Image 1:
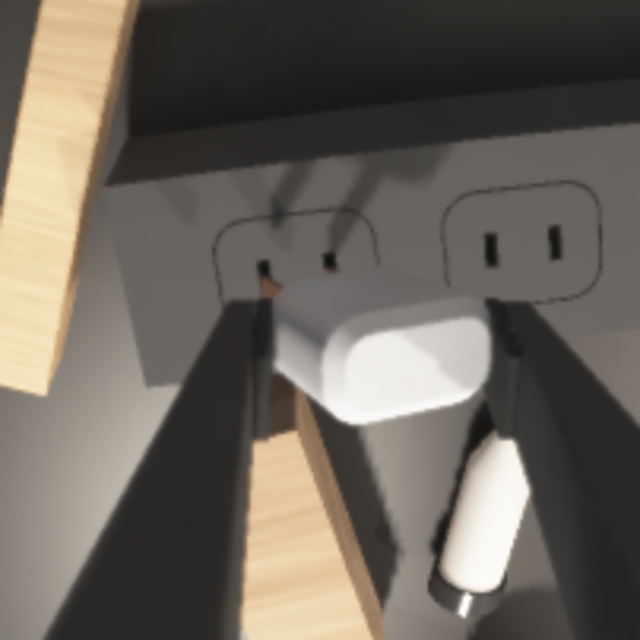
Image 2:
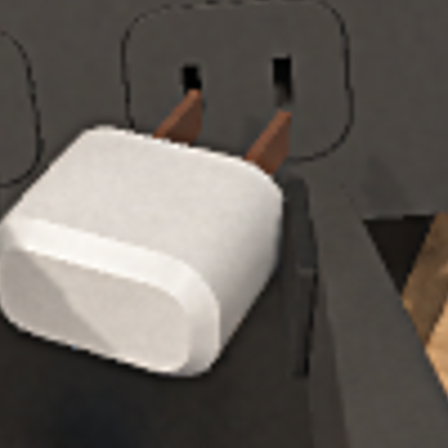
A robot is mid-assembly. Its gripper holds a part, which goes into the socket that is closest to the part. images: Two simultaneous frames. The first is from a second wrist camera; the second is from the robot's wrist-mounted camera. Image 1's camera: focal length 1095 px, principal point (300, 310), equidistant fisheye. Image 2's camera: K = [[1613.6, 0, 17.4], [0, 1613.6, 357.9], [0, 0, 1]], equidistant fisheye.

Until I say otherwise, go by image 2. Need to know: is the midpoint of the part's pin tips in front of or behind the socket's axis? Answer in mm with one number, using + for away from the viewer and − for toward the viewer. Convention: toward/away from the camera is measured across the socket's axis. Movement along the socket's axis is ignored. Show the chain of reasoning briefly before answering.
Image 2: tip at (241, 119), socket at (237, 85)
Image 1: tip at (297, 288), socket at (297, 273)
Let g be the gap along the axis, d the offset away from image 2's camera, and s the offset to the right in image 2
s ≈ 0.1 mm
In image 2 it looks 4.6 mm out along the axis: 0.39 g + 0.92 d = 4.6
In image 1 it looks 2.7 mm out along the axis: 0.4 g - 0.91 d + 0.11 s = 2.7
Solving: g = 9.2 mm, d = 1.1 mm
Answer: +1.1

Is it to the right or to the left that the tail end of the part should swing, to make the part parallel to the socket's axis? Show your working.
Tip at (241, 119)
30 mm back along its center line: (146, 238)
If it were straight, that would be at (250, 223)
The difference has a component of 105.7 px to the left
At about 8.39 px/mm, that's 105.7 / 8.39 = 12.6 mm
Its tail end leans asin(12.6 / 30) = 25° that way, so its tip points to the right
Answer: Right

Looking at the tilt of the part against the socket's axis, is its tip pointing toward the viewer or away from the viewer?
Toward

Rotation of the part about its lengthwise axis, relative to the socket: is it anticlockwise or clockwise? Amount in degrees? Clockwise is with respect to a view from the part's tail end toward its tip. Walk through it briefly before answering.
Across its tip, its midline runs from (192, 108) to (290, 131)
Matched to the socket, that would run from (193, 114) to (290, 125)
So it's rolled about 7° clockwise
Answer: Clockwise, 7°
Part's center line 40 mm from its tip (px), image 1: (403, 354)
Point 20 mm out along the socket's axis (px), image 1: (298, 319)
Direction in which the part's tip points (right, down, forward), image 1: [-0.41, -0.27, 0.87]
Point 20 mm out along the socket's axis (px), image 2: (243, 146)
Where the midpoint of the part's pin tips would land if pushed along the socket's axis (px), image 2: (238, 93)
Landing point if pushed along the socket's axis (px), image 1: (296, 268)
